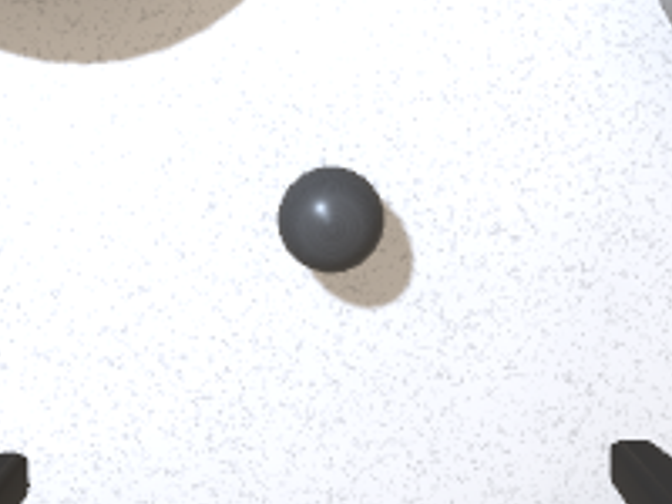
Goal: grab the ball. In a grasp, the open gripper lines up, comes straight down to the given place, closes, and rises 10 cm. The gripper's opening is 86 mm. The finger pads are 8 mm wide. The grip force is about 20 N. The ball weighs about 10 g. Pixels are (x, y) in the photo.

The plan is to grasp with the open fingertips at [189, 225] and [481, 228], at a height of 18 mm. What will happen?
It's held firmly, and lifts cleanly.
